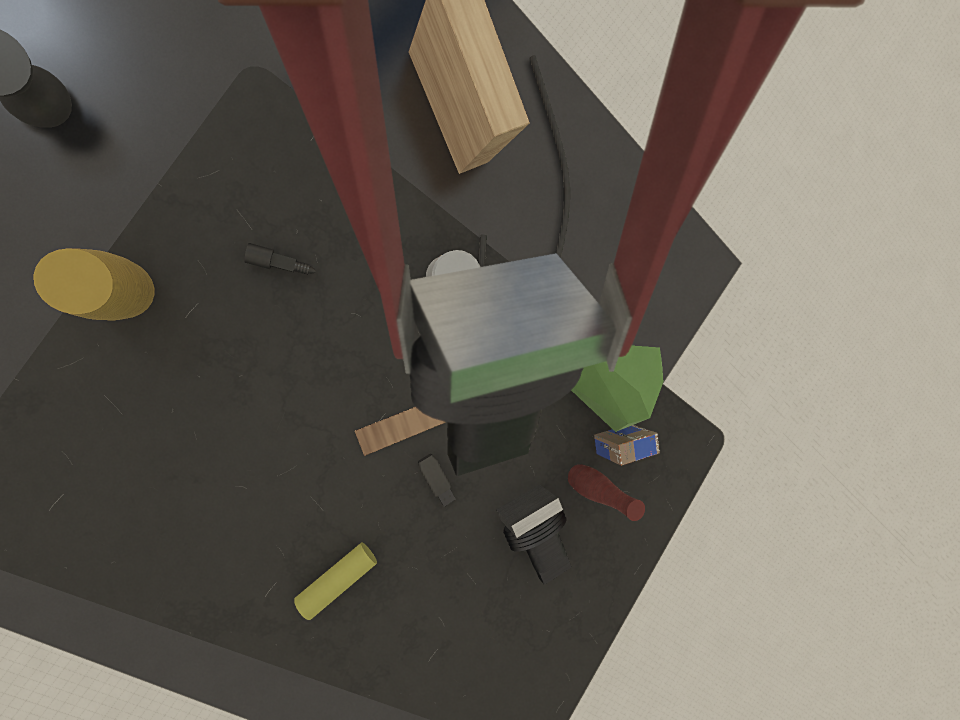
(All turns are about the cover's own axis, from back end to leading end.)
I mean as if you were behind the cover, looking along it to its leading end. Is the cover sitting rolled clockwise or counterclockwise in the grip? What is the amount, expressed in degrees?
Counterclockwise, 21 deg
